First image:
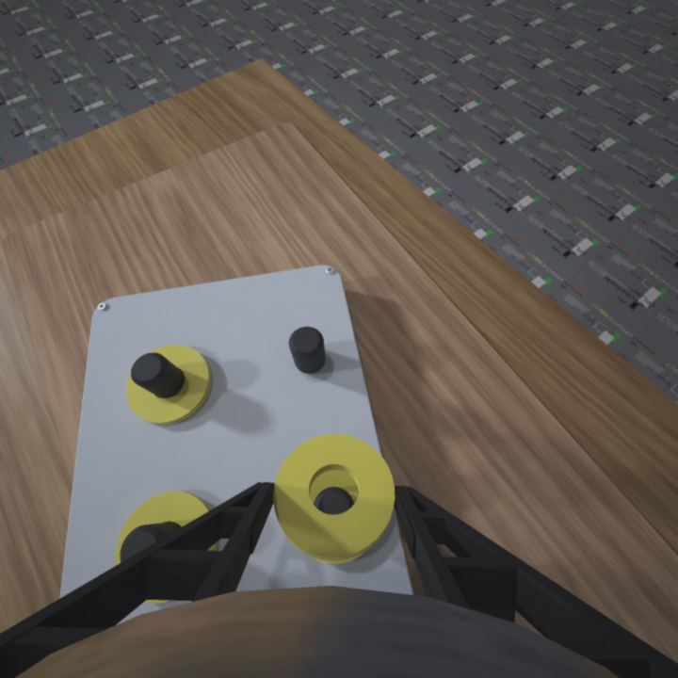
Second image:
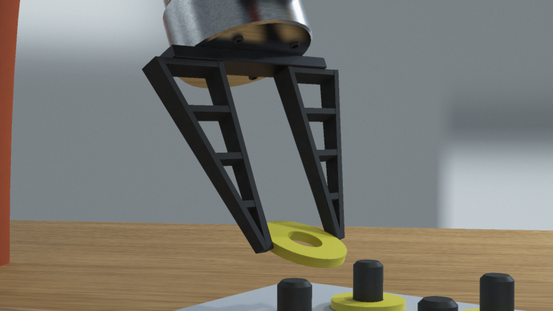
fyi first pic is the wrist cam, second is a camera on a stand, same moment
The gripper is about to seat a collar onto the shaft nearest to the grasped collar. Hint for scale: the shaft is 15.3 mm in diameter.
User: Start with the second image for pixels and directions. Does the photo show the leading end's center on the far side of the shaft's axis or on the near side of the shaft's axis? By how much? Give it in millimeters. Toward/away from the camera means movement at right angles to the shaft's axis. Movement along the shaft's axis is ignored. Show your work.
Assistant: Leading end at [302, 248], shaft at [294, 280]
Gap along the axis ≈ 14.7 mm
Pushed straight on, it lands at [302, 281]
Its miss has a component of 1.6 px to the near side
Scale that way ≈ 0.42 px/mm
Offset = 1.6 / 0.42 = 3.8 mm
=> Near side, 3.8 mm
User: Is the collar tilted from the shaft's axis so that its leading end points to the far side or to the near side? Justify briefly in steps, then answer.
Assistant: If it were straight, the collar would be seen about 82° from end-on
It's seen about 69° from end-on
Its back end leans 82 - 69 = 13° to the near side, so its leading end points to the far side
=> Far side
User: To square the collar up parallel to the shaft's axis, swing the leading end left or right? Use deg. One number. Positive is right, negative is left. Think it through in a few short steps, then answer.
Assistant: Leading end at [302, 248]
10 mm back along its center line: [308, 227]
If it were straight, that would be at [302, 225]
The difference has a component of 6.0 px right
At about 2.32 px/mm, that's 6.0 / 2.32 = 2.6 mm
Its back end leans asin(2.6 / 10) = 15° that way, so its leading end points left
=> 15
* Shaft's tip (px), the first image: [333, 509]
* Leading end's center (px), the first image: [334, 493]
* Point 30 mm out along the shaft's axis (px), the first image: [331, 512]
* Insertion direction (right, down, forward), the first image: [0.01, 0.42, 0.91]
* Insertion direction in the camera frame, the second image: [0.00, 1.00, 0.02]
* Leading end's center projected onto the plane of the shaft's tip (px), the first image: [335, 494]
